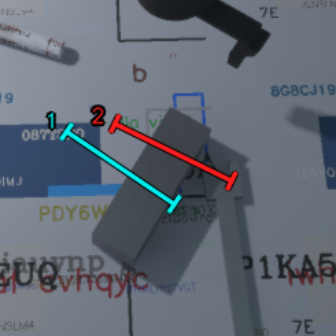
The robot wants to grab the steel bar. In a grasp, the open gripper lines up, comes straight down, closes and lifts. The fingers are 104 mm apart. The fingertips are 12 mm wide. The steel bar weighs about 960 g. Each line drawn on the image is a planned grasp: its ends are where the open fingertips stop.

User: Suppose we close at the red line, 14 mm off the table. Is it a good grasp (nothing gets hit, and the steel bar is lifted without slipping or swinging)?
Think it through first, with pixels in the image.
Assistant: Open fingertips: (114, 123) and (231, 180)
Way in: clear.
The fingers overlap it by 13 mm from their tips.
Width at the pads: 37 mm
Once gripped, the pads press on it head-on.
Weight: about 960 g
Center of mass: (152, 185), 33 mm horizontally from the middle of where it's gripped
That's more twist than the pads can resist.
Answer: No.
